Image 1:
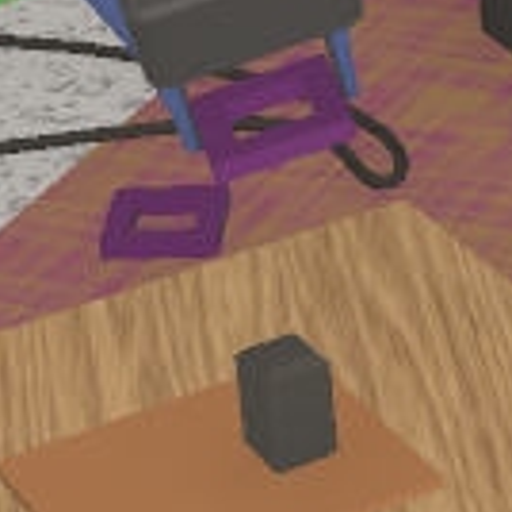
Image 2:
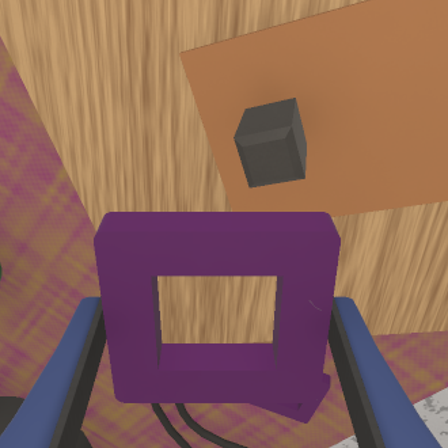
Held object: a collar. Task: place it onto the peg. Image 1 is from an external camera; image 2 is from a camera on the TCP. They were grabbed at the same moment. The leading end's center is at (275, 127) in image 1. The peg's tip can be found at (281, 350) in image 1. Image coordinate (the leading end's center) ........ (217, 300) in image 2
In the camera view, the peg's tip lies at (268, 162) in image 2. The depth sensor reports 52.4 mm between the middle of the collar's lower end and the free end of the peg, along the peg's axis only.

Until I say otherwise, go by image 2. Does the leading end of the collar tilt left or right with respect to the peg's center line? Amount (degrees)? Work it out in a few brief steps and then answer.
Leading end at (217, 300)
10 mm back along its center line: (217, 359)
If it were straight, that would be at (200, 360)
The difference has a component of 15.6 px right
At about 8.45 px/mm, that's 15.6 / 8.45 = 1.8 mm
Its back end leans asin(1.8 / 10) = 10° that way, so its leading end points left
Answer: left, 10 deg

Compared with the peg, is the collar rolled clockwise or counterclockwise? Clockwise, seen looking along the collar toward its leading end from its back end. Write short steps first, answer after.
Across its leading end, its midline runs from (112, 300) to (321, 300)
Matched to the peg, that would run from (120, 323) to (319, 275)
So it's rolled about 17° clockwise
Answer: clockwise

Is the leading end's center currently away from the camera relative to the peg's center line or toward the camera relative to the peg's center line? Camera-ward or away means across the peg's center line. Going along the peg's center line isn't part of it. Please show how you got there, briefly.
Image 2: leading end at (217, 300), peg at (268, 162)
Image 1: leading end at (275, 127), peg at (281, 350)
Let g be the gap along the axis, d the offset away from image 2's camera, and s the offset to the right in image 2
s ≈ -3.1 mm
In image 2 it looks 20.3 mm out along the axis: 0.46 g + 0.89 d + 0.03 s = 20.3
In image 1 it looks 43.2 mm out along the axis: 0.87 g + 0.5 d + 0.02 s = 43.2
Solving: g = 52.0 mm, d = -4.0 mm
Answer: toward

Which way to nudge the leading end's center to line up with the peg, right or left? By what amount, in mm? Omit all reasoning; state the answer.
right, 3.1 mm

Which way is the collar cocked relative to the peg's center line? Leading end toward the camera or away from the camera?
away
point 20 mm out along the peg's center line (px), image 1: (273, 264)
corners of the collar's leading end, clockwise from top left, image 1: (194, 117), (330, 71), (358, 137), (217, 187)
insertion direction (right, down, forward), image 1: [0.06, 0.94, 0.35]
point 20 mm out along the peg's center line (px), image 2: (259, 205)
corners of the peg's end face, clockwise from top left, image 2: (242, 146), (285, 138), (295, 177), (253, 184)
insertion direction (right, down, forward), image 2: [0.20, -0.45, 0.87]
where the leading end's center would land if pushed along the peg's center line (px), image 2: (259, 143)
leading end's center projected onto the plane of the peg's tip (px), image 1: (296, 360)

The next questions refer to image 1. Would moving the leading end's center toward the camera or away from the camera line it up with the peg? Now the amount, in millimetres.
away, 4.5 mm
